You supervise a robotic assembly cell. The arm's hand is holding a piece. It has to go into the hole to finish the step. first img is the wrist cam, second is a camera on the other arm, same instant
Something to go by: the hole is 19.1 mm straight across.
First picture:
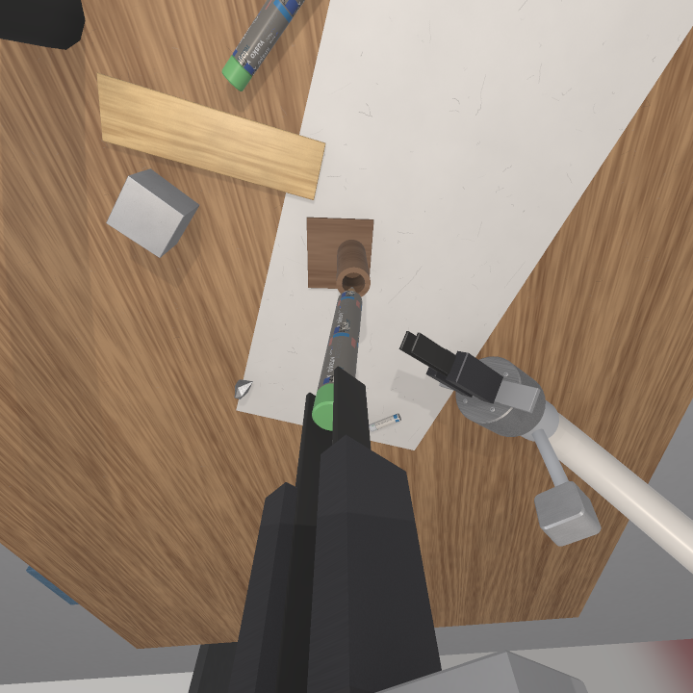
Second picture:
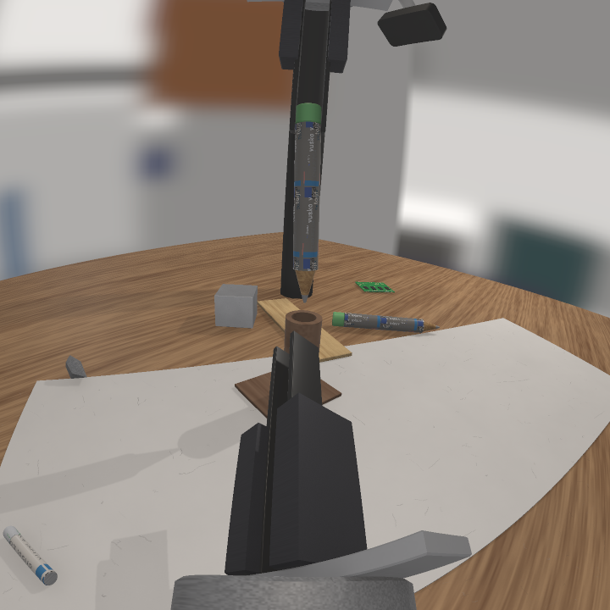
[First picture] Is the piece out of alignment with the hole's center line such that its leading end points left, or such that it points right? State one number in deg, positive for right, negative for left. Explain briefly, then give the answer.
Leading end at [352, 287]
50 mm back along its center line: [347, 317]
If it were straight, that would be at [354, 318]
The difference has a component of 6.5 px left
At about 1.47 px/mm, that's 6.5 / 1.47 = 4.4 mm
Its rear end leans asin(4.4 / 50) = 5° that way, so its leading end points right
Answer: 5

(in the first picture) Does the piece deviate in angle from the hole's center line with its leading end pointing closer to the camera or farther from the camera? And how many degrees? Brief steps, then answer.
Leading end at [352, 287]
50 mm back along its center line: [347, 317]
If it were straight, that would be at [354, 318]
The difference has a component of 1.4 px closer to the camera
At about 1.28 px/mm, that's 1.4 / 1.28 = 1.1 mm
Its rear end leans asin(1.1 / 50) = 1° that way, so its leading end points farther from the camera
Answer: 1° farther

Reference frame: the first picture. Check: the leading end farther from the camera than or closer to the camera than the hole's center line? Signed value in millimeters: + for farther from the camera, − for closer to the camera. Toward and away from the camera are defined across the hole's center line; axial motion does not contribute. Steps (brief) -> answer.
The first picture: leading end at [352, 287], hole at [353, 283]
The second picture: leading end at [304, 302], hole at [304, 317]
Let g be the gap along the axis, d the offset away from the first picture's camera, and s the offset to the right in the first picture
s ≈ -1.3 mm
In the first picture it looks 3.4 mm out along the axis: 0.4 g + 0.91 d = 3.4
In the second picture it looks 10.9 mm out along the axis: 0.92 g - 0.28 d - 0.26 s = 10.9
Solving: g = 11.1 mm, d = -1.2 mm
Answer: -1.2
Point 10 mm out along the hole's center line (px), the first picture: [353, 288]
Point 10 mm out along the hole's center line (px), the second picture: [304, 304]
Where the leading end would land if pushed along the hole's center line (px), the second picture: [303, 316]
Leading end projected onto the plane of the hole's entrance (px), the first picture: [351, 282]
